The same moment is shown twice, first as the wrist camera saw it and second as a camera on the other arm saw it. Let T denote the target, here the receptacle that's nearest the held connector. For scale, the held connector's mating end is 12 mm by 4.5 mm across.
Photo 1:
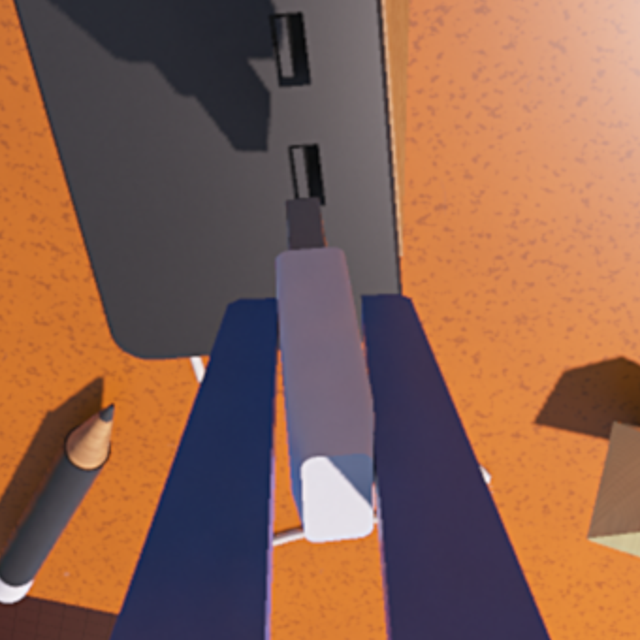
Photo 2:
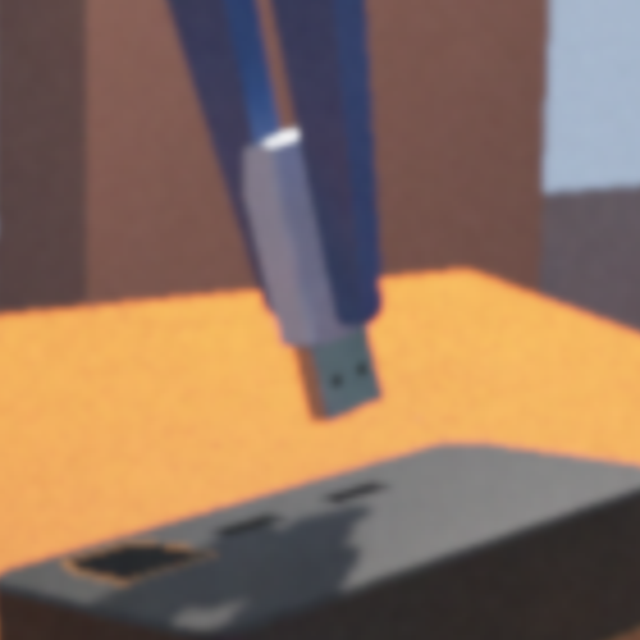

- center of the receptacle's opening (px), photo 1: (306, 176)
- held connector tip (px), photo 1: (303, 234)
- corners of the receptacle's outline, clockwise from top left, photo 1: (286, 145), (318, 143), (326, 206), (295, 208)
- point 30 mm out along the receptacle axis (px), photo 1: (307, 342)
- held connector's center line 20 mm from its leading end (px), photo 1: (316, 337)
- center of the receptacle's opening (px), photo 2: (355, 492)
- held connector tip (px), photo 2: (347, 410)
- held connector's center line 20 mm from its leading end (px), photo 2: (317, 283)
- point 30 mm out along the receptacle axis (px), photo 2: (343, 297)
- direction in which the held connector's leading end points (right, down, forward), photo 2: [0.23, 0.96, 0.18]
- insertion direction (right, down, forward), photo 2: [0.06, 0.99, 0.15]
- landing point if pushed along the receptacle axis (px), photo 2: (352, 494)
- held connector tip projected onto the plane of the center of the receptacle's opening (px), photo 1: (303, 171)
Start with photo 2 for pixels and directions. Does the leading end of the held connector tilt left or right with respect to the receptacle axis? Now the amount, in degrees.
10° right
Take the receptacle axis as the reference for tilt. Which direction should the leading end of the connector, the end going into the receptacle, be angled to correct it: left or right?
left
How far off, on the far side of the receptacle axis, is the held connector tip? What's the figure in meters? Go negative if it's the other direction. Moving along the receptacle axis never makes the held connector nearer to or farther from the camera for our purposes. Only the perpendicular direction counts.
-0.0010
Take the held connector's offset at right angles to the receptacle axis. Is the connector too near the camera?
Yes
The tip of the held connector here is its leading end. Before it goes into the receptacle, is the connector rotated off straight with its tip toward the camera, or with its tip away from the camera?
It's rotated with its tip away from the camera.
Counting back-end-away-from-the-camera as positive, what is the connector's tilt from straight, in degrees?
-2 degrees
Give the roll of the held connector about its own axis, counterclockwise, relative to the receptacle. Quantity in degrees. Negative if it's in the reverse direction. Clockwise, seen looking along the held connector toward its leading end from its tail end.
-4
